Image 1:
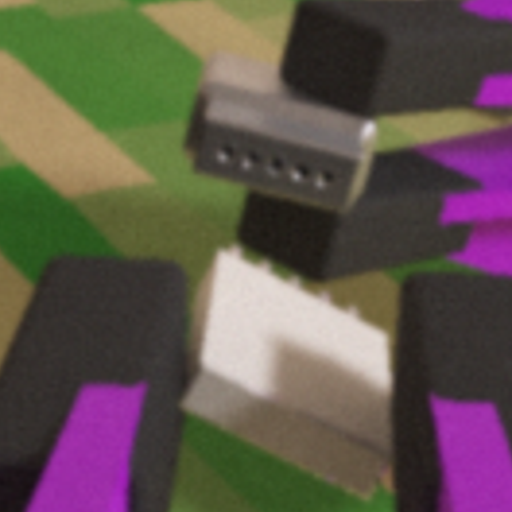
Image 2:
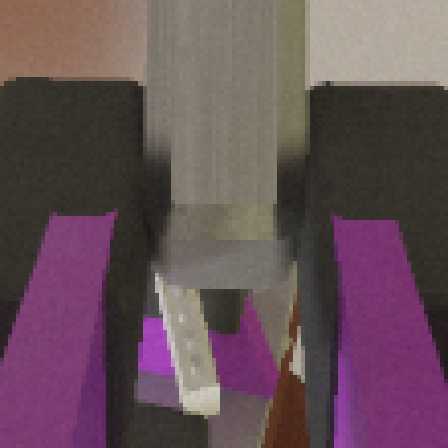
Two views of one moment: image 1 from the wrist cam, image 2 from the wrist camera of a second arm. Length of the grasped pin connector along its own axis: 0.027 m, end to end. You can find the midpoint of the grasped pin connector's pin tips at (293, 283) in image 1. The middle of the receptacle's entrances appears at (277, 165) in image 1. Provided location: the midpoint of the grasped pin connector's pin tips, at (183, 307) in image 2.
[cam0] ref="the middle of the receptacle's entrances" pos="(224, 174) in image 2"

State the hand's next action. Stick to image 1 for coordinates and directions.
Turn the grasped pin connector 14° counterclockwise, as seen from its rear end. Move the grasped pin connector 2.0 mm left and 3.2 mm to the far side. Then slide it straight in.

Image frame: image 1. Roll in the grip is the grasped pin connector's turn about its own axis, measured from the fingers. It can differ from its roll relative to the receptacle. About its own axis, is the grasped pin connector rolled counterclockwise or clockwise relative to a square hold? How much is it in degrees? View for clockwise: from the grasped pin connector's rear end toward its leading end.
26° clockwise

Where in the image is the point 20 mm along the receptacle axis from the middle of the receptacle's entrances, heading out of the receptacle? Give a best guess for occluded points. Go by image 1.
(272, 228)

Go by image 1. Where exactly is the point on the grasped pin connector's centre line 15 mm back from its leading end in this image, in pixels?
(289, 357)

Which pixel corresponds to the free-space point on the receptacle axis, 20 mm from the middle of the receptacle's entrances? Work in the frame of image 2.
(223, 238)

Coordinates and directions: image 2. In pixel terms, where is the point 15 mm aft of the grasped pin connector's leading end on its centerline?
(186, 335)

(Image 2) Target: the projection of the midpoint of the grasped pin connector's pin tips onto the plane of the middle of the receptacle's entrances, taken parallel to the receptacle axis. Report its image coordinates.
(173, 193)

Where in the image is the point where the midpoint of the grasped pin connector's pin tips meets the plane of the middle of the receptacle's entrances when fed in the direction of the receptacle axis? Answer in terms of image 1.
(300, 135)

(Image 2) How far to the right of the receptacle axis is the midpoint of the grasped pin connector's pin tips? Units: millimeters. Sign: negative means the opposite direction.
-3.5

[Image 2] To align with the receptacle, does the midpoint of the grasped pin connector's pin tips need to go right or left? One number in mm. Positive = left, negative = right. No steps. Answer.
-3.5
